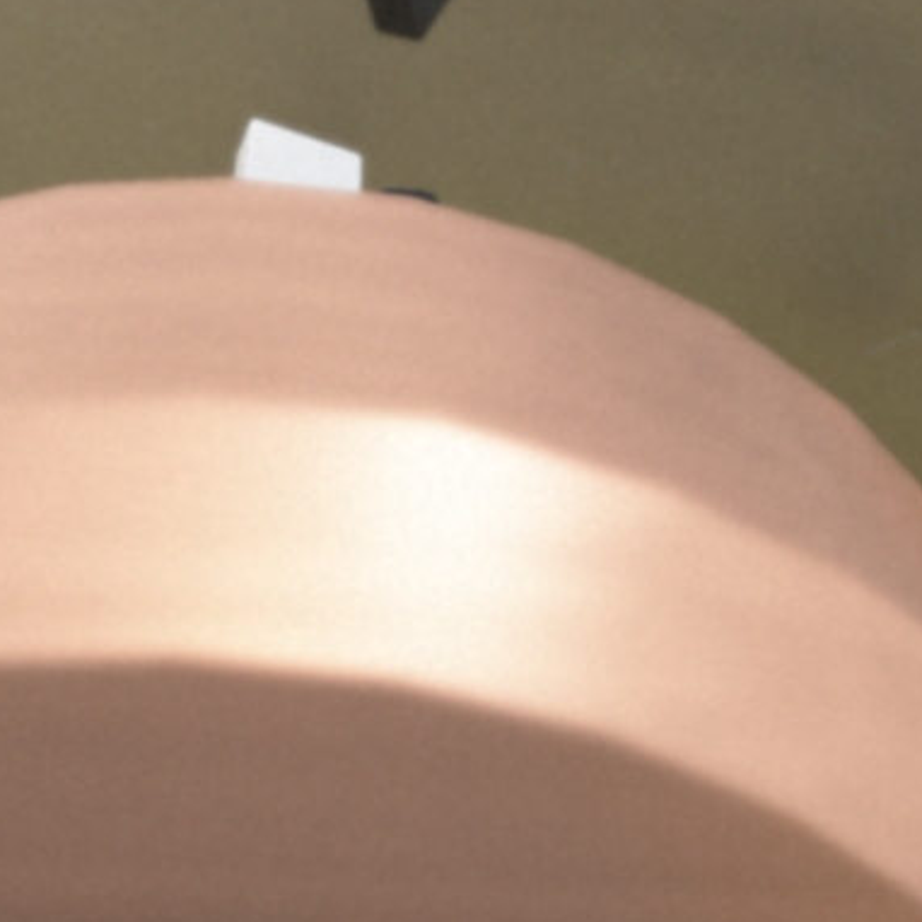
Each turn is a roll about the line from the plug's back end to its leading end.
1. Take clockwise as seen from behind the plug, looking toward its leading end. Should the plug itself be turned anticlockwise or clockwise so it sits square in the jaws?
anticlockwise
